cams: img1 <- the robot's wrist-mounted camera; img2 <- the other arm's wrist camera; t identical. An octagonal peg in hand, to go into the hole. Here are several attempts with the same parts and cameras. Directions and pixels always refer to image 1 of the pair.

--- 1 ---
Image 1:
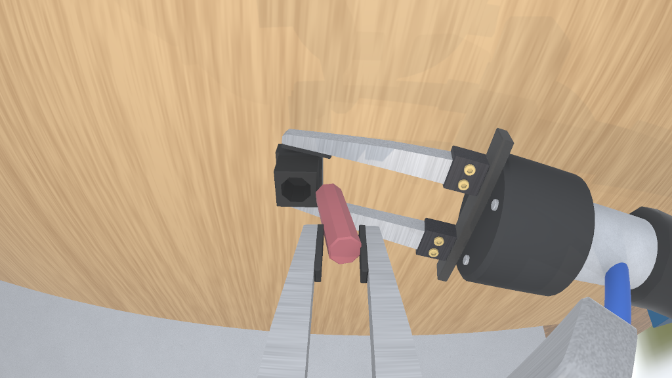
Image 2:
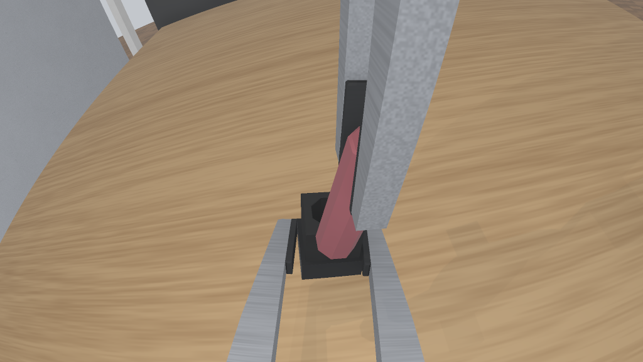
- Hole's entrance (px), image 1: (296, 190)
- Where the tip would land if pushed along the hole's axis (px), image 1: (328, 193)

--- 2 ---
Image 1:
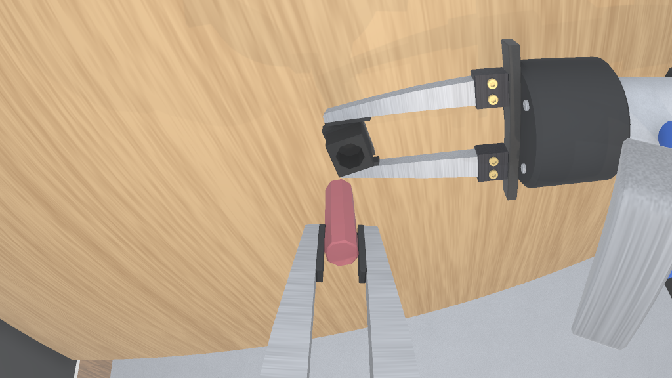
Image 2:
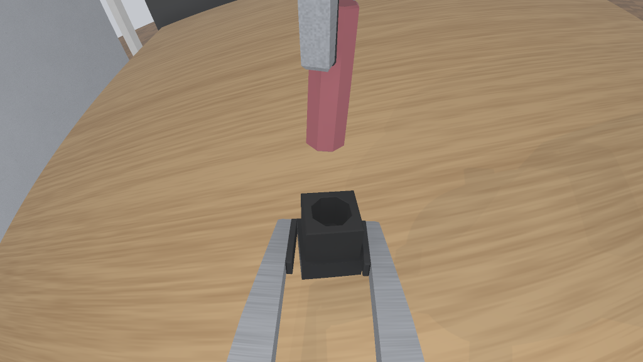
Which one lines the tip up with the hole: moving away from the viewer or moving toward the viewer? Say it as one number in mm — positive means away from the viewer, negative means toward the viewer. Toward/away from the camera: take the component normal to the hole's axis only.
-4
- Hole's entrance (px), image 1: (350, 156)
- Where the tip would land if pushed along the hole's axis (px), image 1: (338, 164)
